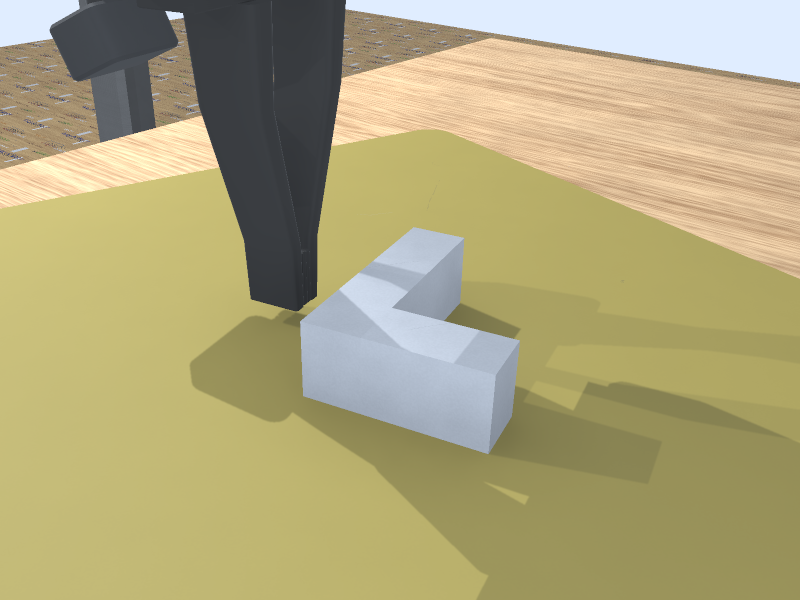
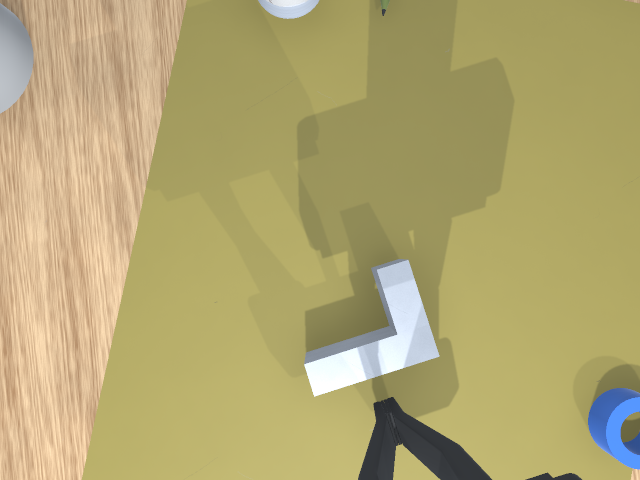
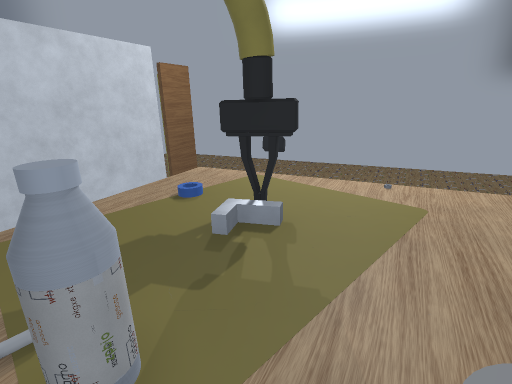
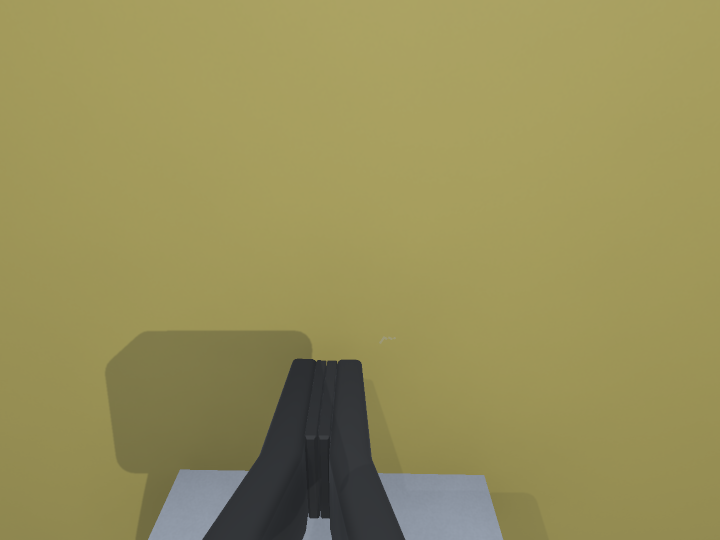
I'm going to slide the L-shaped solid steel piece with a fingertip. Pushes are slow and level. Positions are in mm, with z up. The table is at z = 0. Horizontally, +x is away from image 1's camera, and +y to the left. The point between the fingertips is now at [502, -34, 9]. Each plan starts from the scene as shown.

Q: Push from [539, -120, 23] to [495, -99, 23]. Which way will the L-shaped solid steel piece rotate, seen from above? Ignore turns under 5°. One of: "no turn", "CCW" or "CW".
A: no turn

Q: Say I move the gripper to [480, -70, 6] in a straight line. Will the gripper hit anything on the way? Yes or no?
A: Yes

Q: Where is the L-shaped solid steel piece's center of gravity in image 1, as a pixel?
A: [404, 331]
